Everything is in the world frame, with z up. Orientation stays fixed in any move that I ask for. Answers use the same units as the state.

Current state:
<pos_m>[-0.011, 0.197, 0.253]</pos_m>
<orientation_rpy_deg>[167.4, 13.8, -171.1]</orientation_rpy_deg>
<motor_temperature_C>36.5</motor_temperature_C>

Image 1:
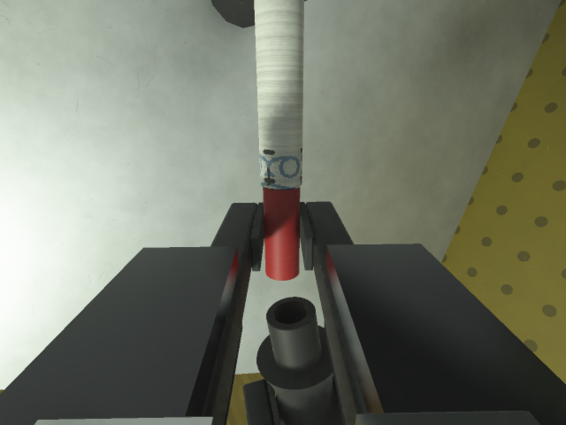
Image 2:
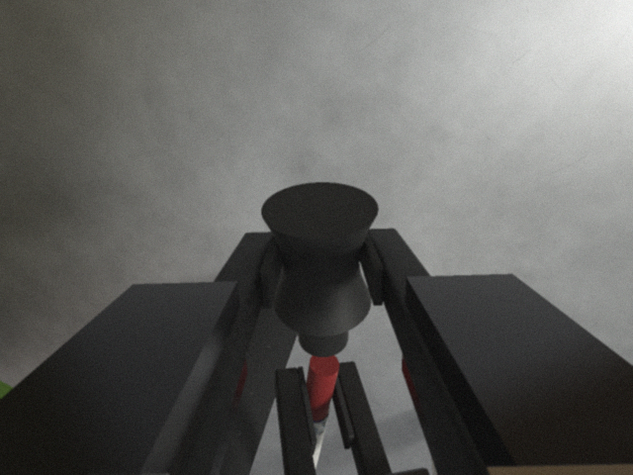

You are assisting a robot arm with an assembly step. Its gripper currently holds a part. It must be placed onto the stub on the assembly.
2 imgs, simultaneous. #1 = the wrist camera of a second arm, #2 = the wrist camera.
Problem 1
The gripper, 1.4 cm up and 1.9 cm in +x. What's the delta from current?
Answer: [0.019, 0.000, 0.014]
